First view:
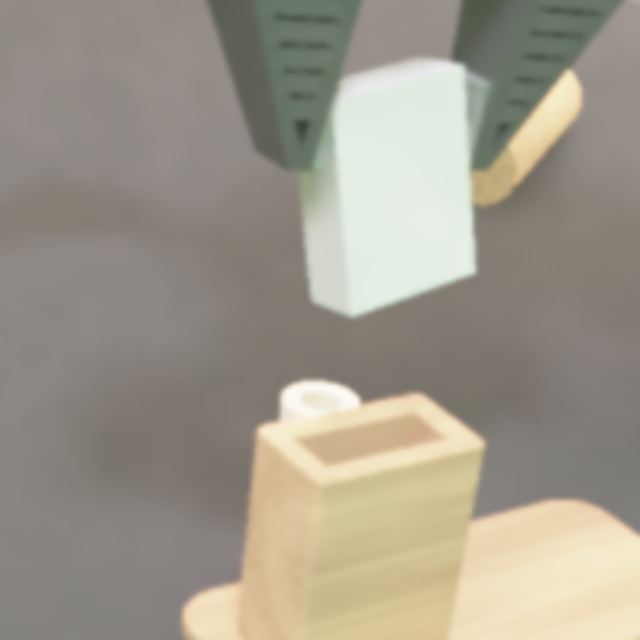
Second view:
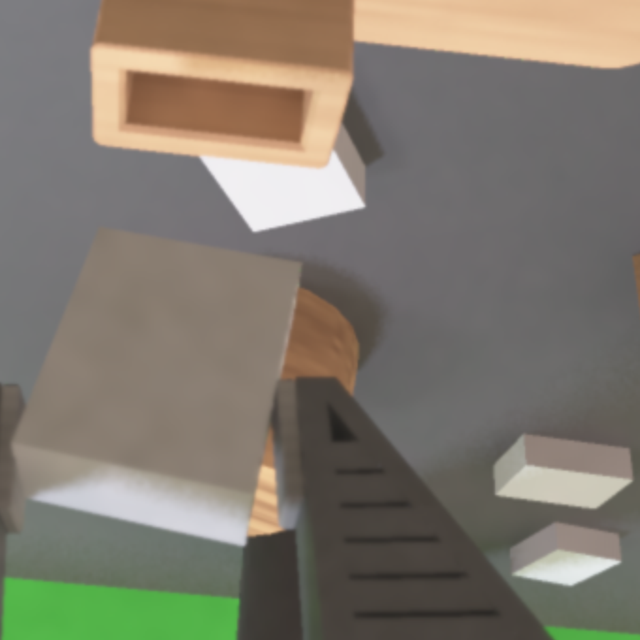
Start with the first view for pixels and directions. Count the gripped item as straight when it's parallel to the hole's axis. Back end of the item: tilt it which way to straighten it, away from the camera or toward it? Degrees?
Toward the camera, 3°
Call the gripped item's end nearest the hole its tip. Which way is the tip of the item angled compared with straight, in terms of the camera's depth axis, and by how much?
Toward the camera, 3°
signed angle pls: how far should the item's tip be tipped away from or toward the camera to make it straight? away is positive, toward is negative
+3°
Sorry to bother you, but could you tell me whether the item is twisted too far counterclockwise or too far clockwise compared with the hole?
Counterclockwise
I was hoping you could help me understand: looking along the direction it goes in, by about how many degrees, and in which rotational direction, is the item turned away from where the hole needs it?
3° counterclockwise
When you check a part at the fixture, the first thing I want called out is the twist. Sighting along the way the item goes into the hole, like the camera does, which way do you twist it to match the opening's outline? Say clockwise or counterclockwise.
clockwise
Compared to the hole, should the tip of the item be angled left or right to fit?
Left.
